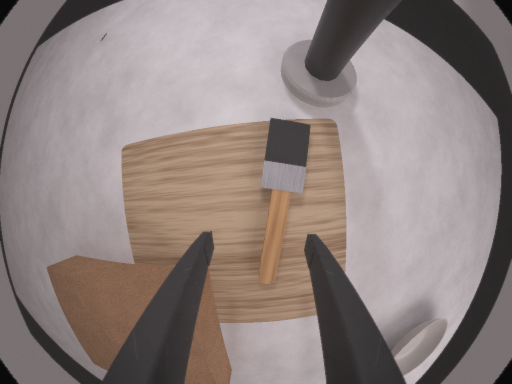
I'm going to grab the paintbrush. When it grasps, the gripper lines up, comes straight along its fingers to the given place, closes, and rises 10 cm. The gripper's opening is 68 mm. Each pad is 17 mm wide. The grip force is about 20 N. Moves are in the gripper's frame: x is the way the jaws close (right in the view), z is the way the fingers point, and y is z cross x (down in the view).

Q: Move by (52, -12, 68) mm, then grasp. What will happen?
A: A finger hits the paintbrush on the way in.
